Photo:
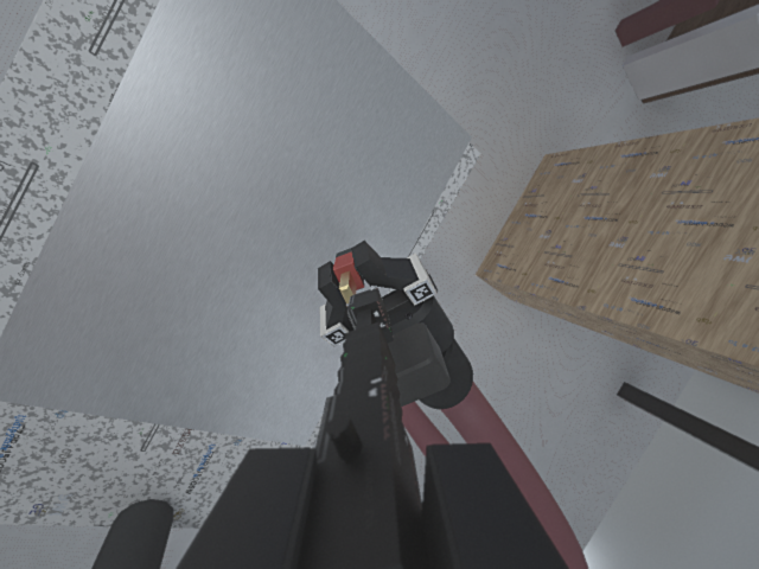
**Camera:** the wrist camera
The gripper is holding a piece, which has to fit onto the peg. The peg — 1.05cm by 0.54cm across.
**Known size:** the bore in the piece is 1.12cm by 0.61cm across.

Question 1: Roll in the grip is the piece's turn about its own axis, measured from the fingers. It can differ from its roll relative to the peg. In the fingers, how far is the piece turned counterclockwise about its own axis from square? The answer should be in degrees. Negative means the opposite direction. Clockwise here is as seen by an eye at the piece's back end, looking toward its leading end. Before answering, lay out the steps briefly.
Across its leading end, its midline runs from [356, 314] to [384, 304]
Square in the fingers, that would run from [355, 309] to [385, 309]
So it's rolled about 19° counterclockwise
Final answer: 19

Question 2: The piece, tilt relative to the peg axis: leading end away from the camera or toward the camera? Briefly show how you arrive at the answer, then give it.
If it were straight, the piece would be seen about 29° from end-on
It's seen about 22° from end-on
Its back end leans 29 - 22 = 7° toward the camera, so its leading end points away from the camera
Final answer: Away

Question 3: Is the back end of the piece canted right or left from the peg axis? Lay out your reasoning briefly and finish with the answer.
Leading end at [370, 309]
50 mm back along its center line: [370, 376]
If it were straight, that would be at [377, 392]
The difference has a component of 6.9 px left
At about 3.48 px/mm, that's 6.9 / 3.48 = 2.0 mm
Its back end leans asin(2.0 / 50) = 2° that way, so its leading end points right
Final answer: Left

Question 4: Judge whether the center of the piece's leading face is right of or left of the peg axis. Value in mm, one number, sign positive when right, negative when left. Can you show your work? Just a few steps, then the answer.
Leading end at [370, 309], peg at [347, 295]
Gap along the axis ≈ 22.0 mm
Pushed straight on, it lands at [368, 289]
Its miss has a component of 21.2 px right
Scale that way ≈ 1.9 px/mm
Offset = 21.2 / 1.9 = 11.2 mm
Final answer: 11.2

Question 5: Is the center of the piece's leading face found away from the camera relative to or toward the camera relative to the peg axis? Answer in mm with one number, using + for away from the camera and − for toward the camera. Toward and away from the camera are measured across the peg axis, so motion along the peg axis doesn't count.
-3.7

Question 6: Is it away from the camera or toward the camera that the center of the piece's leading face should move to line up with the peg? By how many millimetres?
Away, 3.7 mm

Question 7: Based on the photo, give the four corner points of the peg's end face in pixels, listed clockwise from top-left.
[342, 290], [347, 288], [353, 301], [348, 302]

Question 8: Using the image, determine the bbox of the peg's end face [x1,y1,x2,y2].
[342, 288, 353, 302]

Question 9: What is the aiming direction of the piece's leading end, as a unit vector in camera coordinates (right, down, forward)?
[-0.03, -0.29, 0.96]
